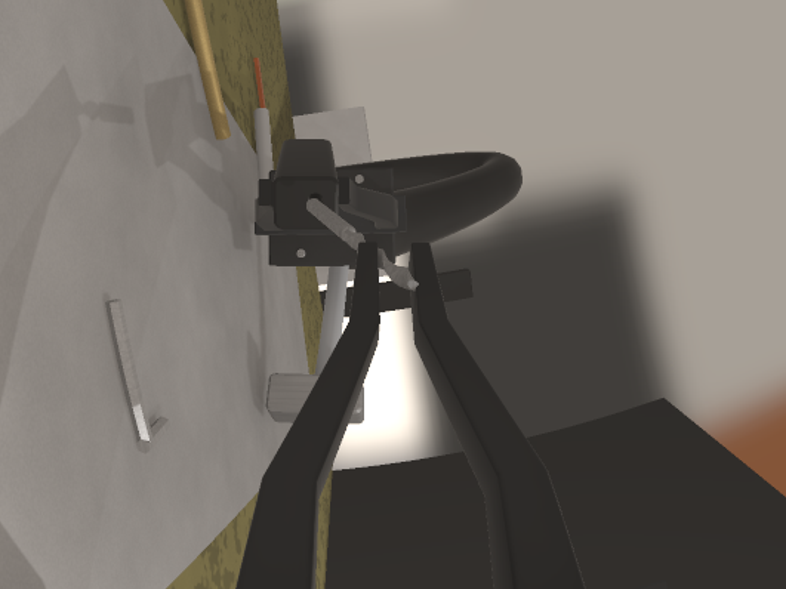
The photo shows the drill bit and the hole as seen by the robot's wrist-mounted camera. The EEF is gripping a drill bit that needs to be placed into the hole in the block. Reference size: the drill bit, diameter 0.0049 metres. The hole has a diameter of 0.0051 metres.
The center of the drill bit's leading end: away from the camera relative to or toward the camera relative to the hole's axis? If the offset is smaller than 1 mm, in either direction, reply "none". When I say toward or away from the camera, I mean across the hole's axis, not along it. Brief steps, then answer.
Leading end at (312, 204), hole at (315, 200)
Gap along the axis ≈ 14.4 mm
Pushed straight in, it lands at (312, 191)
Its miss has a component of 8.3 px toward the camera
Scale that way ≈ 2.6 px/mm
Offset = 8.3 / 2.6 = 3.2 mm
So: Toward
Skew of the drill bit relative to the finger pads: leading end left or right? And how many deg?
Left, 26°
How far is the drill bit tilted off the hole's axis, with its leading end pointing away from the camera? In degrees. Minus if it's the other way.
0
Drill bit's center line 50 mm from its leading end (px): (384, 262)
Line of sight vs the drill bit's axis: 29°
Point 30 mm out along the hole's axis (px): (316, 230)
